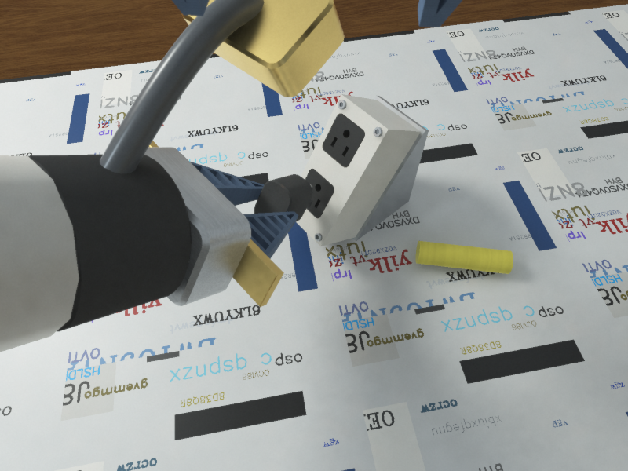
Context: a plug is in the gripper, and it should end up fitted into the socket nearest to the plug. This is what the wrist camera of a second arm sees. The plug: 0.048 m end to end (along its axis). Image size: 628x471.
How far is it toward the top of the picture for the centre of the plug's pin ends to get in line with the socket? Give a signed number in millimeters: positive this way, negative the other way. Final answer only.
-1
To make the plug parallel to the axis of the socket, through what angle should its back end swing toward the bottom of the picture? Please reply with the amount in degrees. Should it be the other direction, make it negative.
-7
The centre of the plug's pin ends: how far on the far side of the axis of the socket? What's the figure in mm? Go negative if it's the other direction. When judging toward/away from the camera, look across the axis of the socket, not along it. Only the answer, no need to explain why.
-1
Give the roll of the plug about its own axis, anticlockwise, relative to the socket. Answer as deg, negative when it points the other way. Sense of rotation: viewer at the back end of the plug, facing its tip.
0
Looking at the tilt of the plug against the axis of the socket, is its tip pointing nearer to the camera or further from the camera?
Further
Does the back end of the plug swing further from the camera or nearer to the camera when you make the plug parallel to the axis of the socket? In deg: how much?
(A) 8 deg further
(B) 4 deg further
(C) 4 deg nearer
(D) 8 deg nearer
A
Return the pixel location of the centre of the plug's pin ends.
(307, 193)
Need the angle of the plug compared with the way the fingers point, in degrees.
8 deg
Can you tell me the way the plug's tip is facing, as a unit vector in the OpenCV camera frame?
[0.50, -0.26, 0.83]
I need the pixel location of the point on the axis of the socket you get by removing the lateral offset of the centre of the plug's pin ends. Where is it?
(307, 194)
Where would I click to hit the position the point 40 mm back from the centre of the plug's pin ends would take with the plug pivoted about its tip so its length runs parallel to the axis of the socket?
(270, 197)
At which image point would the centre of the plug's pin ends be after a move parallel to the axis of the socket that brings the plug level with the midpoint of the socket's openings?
(315, 192)
